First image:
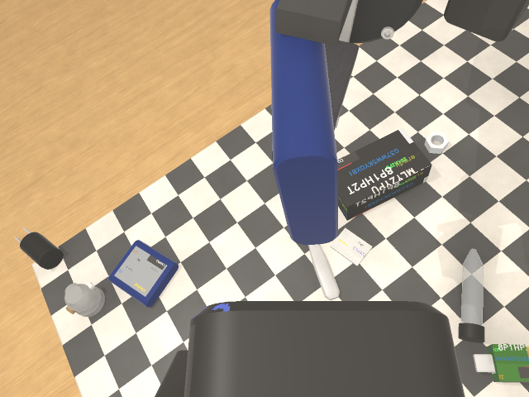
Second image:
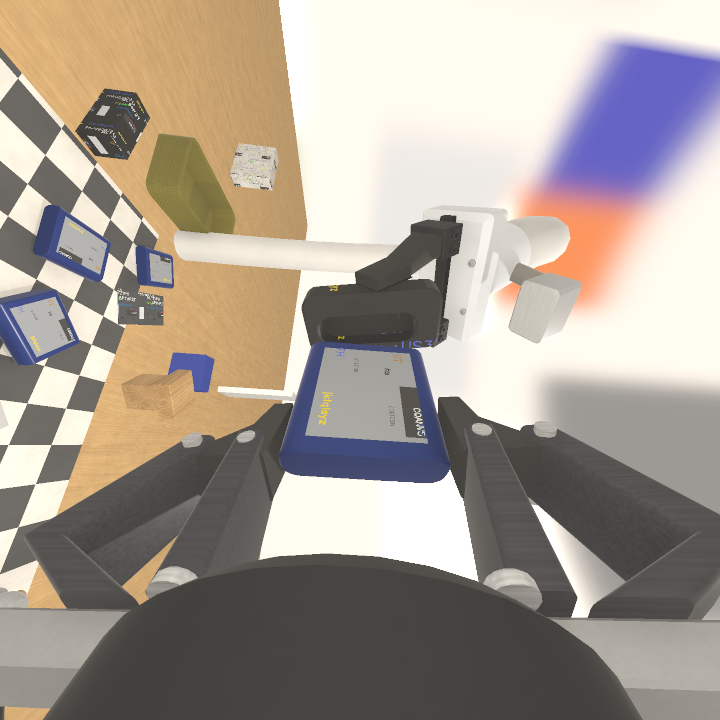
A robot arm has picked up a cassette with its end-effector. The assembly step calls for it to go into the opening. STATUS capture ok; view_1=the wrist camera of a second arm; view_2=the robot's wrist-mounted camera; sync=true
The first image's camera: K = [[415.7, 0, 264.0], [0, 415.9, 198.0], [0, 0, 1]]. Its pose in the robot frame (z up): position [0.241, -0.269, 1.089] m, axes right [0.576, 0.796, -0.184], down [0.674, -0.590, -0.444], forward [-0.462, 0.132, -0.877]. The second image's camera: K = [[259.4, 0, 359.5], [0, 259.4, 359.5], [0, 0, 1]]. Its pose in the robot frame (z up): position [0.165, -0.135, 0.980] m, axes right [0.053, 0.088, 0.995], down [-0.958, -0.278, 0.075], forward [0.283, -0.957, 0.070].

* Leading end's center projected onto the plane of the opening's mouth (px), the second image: [366, 319]
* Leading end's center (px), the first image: [310, 209]
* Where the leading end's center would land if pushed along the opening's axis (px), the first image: [318, 348]
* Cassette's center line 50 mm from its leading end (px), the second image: [364, 457]
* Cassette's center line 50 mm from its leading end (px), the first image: [300, 69]
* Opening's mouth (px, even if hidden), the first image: [284, 348]
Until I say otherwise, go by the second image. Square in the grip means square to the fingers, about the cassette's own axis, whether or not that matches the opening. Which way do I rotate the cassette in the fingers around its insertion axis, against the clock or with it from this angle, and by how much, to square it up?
Against the clock, 9°
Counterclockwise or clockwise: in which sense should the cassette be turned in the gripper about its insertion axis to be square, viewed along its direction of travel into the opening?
Counterclockwise
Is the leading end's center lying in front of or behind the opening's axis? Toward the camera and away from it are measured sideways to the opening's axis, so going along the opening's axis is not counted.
In front
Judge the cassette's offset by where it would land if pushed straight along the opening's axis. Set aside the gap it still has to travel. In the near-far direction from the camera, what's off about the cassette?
It's too near the camera.
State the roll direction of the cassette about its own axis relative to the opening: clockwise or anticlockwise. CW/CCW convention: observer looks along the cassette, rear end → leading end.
Clockwise
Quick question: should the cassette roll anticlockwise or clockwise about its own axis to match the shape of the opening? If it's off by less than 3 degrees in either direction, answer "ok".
Anticlockwise
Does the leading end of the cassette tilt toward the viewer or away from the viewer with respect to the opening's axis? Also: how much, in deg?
0 degrees
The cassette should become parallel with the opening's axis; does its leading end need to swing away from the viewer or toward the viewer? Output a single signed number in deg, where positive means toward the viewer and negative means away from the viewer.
0
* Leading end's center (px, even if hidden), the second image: [366, 356]
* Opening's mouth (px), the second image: [367, 330]
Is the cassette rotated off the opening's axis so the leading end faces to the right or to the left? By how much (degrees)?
0 degrees
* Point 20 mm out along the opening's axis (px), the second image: [367, 351]
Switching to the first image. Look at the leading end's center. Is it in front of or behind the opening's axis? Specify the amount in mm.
Behind, 0.7 mm
